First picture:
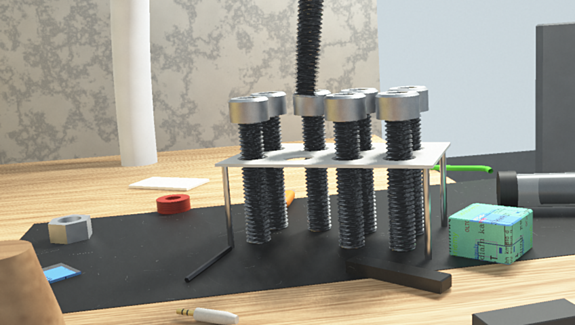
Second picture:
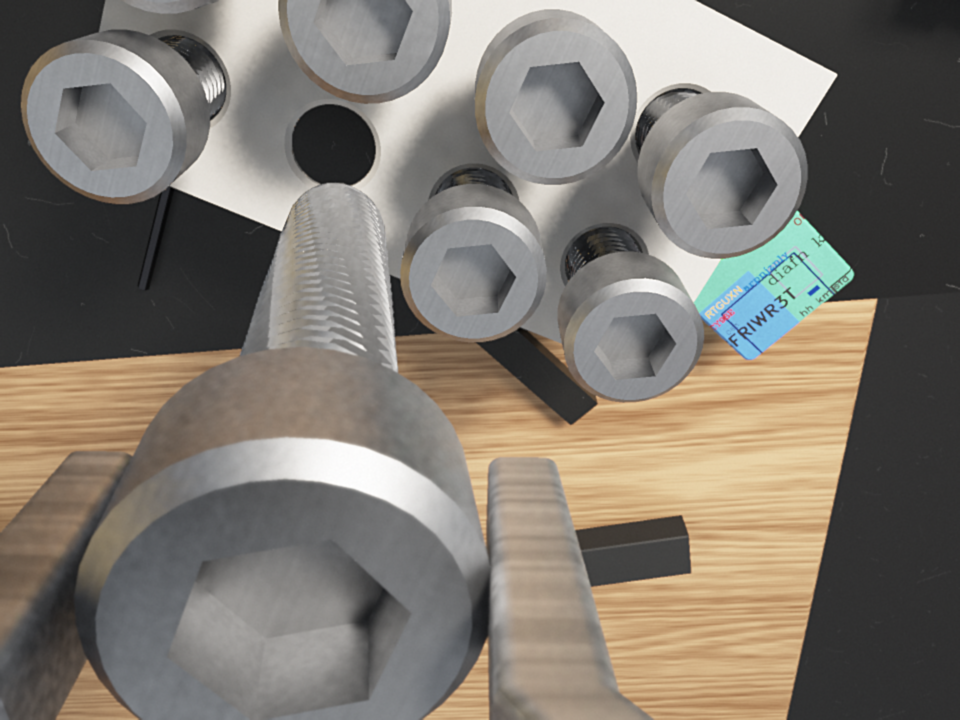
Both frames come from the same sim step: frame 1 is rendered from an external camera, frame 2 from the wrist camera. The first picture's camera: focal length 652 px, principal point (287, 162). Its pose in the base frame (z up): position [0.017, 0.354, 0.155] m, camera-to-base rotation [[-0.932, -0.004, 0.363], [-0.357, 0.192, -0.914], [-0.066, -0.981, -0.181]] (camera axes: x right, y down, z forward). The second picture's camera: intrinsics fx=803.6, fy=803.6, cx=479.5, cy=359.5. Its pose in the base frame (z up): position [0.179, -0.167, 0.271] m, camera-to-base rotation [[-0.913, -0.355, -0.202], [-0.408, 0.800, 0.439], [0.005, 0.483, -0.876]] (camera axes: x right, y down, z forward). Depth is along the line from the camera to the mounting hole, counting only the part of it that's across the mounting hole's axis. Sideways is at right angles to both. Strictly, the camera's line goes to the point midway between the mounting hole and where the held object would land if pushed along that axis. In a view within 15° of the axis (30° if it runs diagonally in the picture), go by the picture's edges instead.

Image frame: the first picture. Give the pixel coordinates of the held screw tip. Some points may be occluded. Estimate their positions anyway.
(305, 97)

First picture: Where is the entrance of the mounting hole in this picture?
(298, 157)

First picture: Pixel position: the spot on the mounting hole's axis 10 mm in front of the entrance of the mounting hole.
(297, 144)

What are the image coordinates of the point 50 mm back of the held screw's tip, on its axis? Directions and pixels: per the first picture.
(309, 29)

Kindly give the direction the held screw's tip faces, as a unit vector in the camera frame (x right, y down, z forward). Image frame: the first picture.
[-0.06, 0.99, 0.09]

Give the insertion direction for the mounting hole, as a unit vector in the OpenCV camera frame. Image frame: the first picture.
[0.07, 0.98, 0.18]

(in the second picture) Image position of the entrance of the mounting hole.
(332, 148)

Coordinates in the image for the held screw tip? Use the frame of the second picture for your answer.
(335, 229)

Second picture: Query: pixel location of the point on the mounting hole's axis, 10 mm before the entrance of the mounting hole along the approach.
(326, 159)

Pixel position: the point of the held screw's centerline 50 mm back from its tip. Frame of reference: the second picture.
(326, 317)

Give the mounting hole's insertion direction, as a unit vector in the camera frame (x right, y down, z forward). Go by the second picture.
[-0.01, -0.48, 0.88]

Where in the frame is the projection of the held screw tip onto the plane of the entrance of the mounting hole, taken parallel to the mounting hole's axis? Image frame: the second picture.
(363, 167)

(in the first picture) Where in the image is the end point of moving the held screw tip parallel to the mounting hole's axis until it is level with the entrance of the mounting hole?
(308, 157)

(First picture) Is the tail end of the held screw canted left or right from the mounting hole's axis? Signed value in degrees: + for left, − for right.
-7

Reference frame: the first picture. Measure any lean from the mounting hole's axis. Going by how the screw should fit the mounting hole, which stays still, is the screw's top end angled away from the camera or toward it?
The top end is angled 5 degrees away from the camera.

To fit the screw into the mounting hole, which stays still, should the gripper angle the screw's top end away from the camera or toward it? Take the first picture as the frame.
Angle the top end 5 degrees toward the camera.

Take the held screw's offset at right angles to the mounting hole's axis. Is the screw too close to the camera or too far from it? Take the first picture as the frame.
Too close

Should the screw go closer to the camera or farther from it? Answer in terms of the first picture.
Farther
